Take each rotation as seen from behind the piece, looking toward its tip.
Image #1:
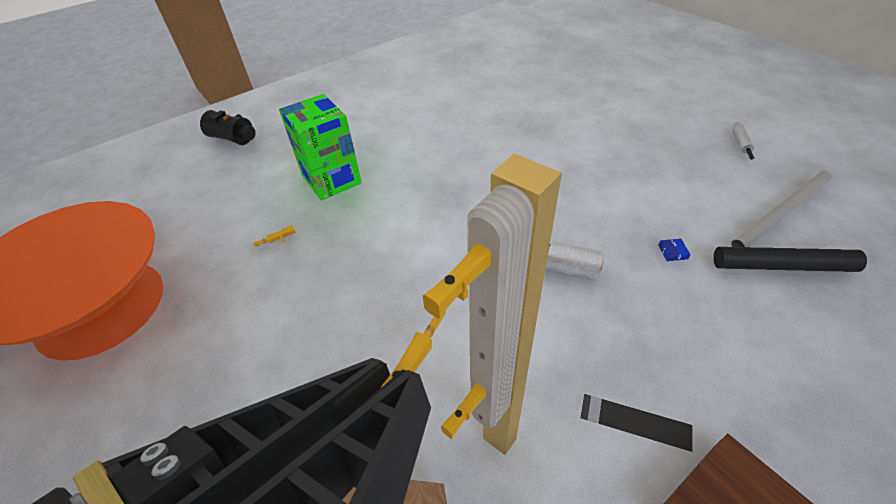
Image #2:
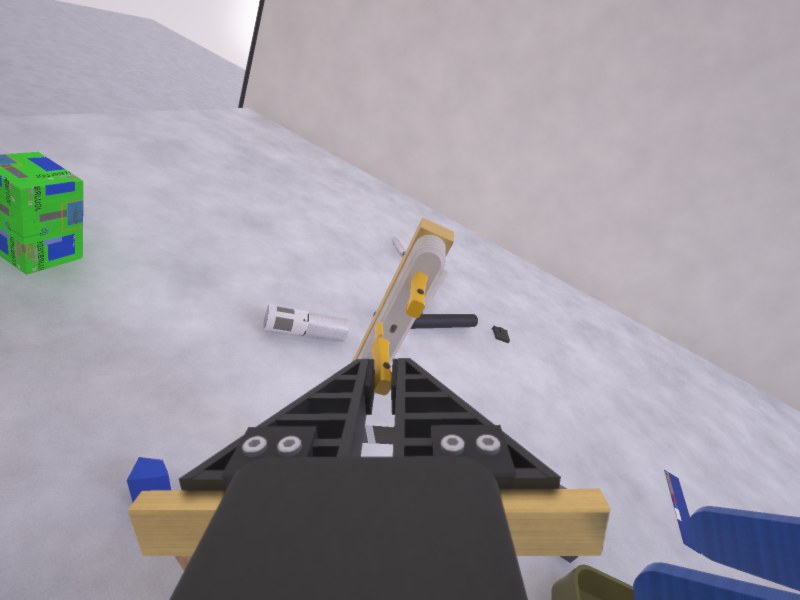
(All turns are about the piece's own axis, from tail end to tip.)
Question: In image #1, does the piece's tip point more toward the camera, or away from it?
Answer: Away
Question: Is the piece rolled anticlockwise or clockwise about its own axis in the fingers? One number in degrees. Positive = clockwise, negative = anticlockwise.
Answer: 29
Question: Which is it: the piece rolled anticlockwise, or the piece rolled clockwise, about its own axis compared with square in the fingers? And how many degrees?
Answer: Clockwise, 29 deg
